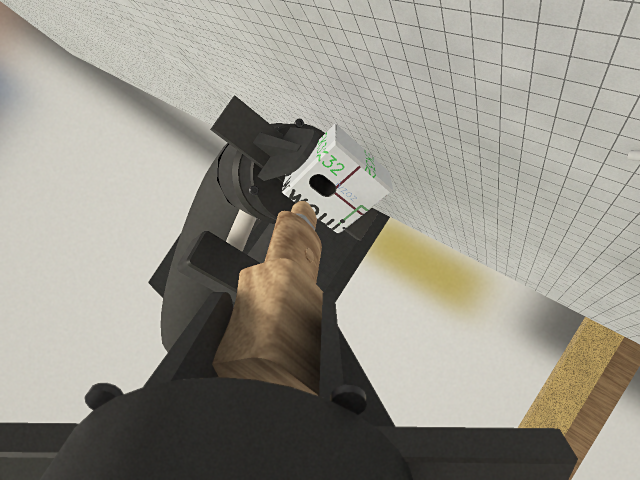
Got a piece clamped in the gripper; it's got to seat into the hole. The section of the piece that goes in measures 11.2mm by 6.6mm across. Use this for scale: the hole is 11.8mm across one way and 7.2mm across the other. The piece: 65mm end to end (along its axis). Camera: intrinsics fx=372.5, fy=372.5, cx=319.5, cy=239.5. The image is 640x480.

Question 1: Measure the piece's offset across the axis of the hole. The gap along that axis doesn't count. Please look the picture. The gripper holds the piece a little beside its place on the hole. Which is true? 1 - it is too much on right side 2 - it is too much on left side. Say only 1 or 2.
2

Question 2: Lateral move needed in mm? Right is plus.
5.8 mm

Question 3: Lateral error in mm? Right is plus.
-5.8 mm

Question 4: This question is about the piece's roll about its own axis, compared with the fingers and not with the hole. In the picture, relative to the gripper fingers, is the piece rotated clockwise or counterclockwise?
It's rotated counterclockwise.

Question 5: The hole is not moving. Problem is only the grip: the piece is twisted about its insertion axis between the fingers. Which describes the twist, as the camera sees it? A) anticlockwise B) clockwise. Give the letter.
A

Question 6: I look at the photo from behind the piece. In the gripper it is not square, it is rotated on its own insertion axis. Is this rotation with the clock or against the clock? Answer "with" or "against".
against

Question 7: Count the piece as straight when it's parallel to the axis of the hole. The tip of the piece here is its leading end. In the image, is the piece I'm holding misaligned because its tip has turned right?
Yes

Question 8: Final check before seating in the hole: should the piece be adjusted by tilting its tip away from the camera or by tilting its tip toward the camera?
It should be adjusted by tilting its tip 6° away from the camera.

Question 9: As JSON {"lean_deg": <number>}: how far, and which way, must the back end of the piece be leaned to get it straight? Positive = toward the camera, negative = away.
{"lean_deg": 6}

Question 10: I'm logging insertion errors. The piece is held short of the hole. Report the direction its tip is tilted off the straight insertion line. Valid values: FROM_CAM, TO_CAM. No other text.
TO_CAM

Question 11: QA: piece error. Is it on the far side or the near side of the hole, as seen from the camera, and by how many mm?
Near side, 2.2 mm

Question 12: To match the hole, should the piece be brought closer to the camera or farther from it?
Farther

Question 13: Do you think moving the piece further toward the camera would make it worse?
Yes

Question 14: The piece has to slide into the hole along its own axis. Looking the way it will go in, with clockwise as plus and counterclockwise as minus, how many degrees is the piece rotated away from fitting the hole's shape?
+18°

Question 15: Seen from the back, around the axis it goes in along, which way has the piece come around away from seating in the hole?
Clockwise

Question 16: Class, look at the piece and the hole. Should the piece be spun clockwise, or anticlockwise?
anticlockwise
